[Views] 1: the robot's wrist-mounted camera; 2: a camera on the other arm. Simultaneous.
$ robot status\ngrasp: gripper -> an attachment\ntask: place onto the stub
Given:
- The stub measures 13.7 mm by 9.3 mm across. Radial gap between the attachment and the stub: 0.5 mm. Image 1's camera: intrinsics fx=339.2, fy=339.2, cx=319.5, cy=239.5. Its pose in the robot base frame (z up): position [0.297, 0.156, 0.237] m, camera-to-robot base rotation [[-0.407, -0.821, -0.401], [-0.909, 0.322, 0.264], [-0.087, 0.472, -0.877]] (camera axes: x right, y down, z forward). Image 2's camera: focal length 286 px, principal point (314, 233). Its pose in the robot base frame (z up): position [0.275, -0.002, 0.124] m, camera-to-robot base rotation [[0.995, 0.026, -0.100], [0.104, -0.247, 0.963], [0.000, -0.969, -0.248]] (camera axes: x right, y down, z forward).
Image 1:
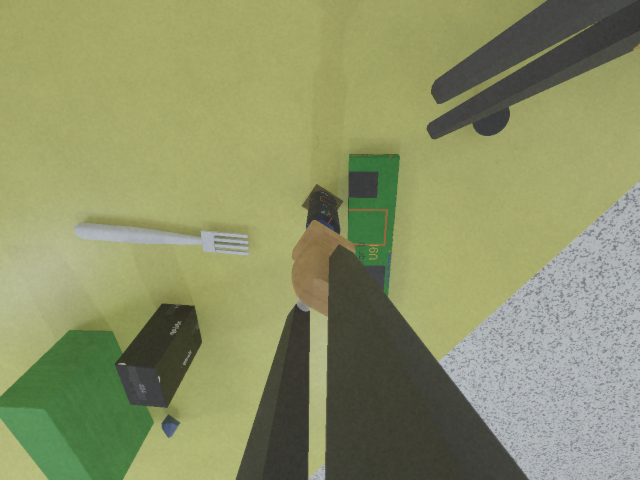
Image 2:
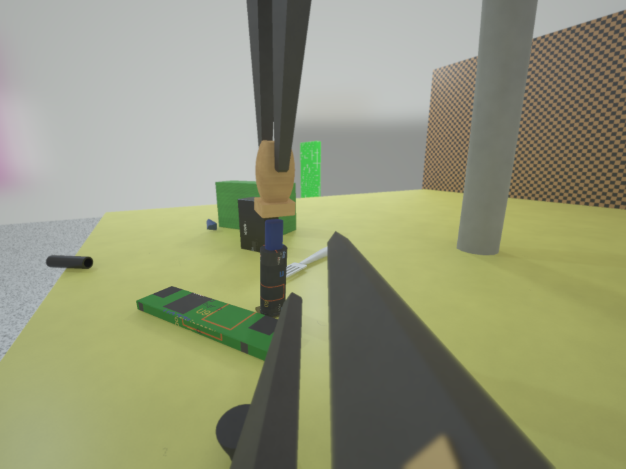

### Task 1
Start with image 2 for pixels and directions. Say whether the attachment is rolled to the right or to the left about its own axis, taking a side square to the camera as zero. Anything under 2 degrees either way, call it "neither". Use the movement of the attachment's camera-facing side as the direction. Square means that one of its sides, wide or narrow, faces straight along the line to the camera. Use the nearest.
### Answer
Right
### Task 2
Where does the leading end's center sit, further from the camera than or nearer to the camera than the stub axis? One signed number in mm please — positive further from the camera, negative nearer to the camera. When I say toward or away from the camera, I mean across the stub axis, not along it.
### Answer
0
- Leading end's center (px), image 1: (323, 247)
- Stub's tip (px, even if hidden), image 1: (323, 242)
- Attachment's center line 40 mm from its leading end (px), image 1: (323, 285)
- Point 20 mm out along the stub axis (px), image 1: (323, 258)
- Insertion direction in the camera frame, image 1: [0.01, -0.36, 0.93]
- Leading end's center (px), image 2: (274, 212)
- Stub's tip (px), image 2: (274, 221)
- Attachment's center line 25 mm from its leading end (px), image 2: (275, 178)
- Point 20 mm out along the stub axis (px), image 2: (274, 194)
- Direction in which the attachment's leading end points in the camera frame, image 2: [-0.07, 0.92, 0.37]
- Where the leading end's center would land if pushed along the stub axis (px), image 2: (274, 221)
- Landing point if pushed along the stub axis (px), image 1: (323, 242)
